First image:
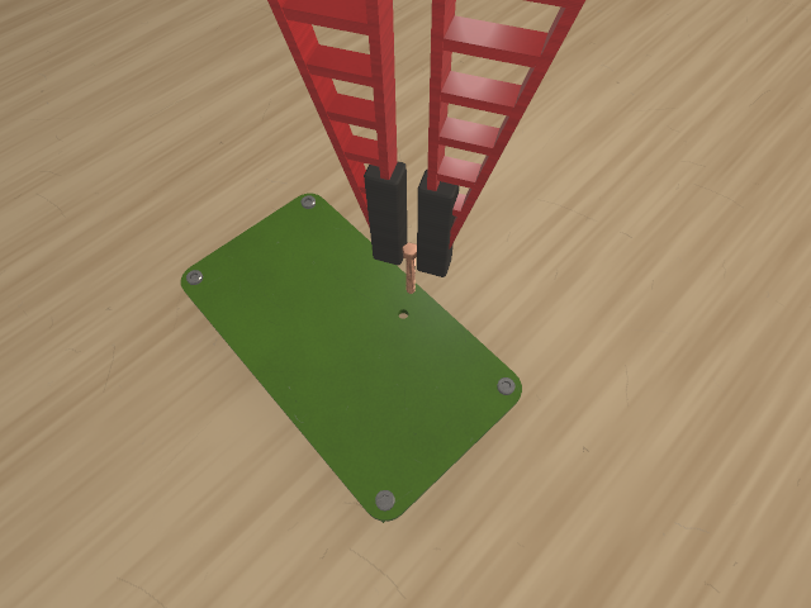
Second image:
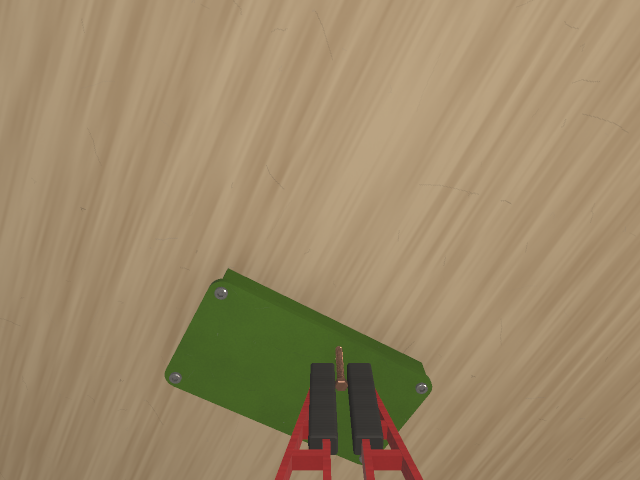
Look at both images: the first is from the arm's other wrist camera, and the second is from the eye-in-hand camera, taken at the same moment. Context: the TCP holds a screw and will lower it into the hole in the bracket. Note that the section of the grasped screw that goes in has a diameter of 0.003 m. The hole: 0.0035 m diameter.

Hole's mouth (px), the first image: (403, 313)
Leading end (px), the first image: (410, 290)
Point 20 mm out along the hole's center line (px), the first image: (402, 281)
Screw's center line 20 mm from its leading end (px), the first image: (410, 255)
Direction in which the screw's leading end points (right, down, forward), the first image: [0.01, 0.50, 0.87]
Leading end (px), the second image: (338, 348)
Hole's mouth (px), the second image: (338, 360)
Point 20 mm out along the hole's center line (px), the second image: (340, 392)
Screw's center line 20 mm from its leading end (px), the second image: (340, 380)
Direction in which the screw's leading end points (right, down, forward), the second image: [0.00, -0.37, 0.93]
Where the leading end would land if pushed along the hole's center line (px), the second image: (338, 345)
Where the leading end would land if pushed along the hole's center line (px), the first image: (410, 294)

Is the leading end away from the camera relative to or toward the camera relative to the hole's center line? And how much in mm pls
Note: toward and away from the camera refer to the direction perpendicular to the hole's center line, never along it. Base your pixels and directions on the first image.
Away, 7.6 mm

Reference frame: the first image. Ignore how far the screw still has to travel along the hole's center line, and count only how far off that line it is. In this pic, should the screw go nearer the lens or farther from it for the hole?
Nearer

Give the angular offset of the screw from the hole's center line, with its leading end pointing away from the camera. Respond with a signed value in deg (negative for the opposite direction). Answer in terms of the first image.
0
